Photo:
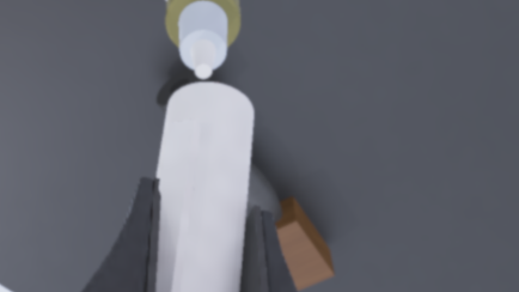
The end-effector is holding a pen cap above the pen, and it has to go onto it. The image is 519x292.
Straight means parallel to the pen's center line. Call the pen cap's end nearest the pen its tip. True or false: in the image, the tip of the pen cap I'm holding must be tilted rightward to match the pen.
False

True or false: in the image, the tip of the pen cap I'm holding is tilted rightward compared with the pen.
True

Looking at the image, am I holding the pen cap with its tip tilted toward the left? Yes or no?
No

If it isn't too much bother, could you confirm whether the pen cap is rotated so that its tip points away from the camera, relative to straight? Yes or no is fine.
No

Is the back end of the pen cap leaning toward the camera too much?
No

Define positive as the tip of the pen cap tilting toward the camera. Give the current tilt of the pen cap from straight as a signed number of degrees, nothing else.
16.7

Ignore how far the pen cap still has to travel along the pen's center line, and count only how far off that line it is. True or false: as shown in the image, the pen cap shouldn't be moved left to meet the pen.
False

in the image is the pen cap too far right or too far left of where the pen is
too far right

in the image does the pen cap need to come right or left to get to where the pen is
left

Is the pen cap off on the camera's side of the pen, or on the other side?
the camera's side

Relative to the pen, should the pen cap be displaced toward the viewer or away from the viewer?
Away from the viewer
